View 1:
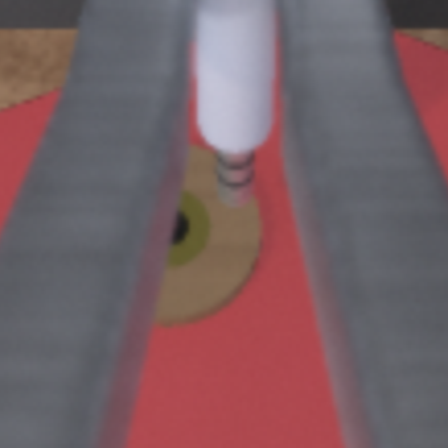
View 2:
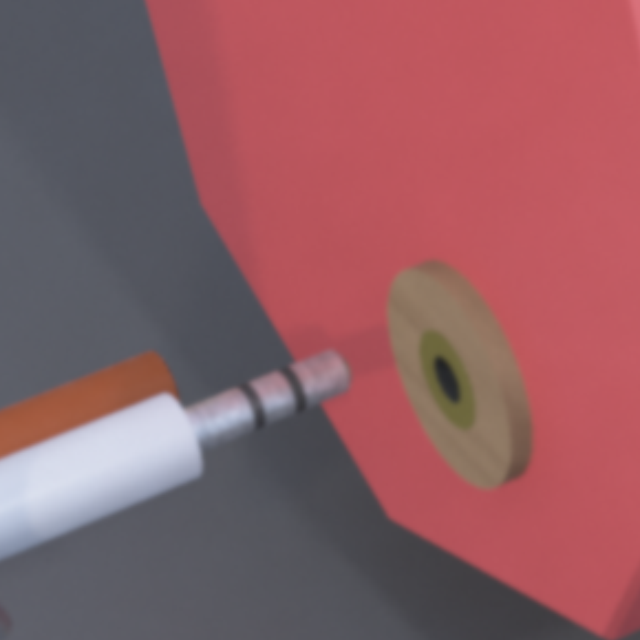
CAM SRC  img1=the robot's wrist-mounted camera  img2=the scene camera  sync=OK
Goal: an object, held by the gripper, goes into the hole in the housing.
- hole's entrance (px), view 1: (168, 227)
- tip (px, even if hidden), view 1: (235, 191)
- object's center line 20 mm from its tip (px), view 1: (235, 82)
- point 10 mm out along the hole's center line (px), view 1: (166, 177)
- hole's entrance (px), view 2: (447, 379)
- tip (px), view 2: (343, 368)
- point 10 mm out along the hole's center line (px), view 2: (331, 428)
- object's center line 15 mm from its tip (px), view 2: (168, 440)
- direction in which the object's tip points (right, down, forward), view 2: [0.87, -0.35, 0.34]
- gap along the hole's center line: 0.54 cm
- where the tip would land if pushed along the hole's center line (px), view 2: (404, 343)
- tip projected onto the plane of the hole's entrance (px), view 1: (235, 218)
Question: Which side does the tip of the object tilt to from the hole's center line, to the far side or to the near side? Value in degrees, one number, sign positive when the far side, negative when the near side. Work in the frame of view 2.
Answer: 0
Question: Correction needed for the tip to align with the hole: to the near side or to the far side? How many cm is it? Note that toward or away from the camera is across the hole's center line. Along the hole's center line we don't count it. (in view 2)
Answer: 0.52 cm to the near side
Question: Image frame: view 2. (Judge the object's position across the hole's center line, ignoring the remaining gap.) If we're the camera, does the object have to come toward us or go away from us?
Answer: toward us
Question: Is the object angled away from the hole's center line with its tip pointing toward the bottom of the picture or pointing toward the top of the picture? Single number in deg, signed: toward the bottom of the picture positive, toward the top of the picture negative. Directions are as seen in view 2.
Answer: 0
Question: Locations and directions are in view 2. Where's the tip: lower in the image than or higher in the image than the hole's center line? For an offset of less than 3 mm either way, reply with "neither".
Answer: higher
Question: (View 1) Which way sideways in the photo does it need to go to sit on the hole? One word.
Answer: left
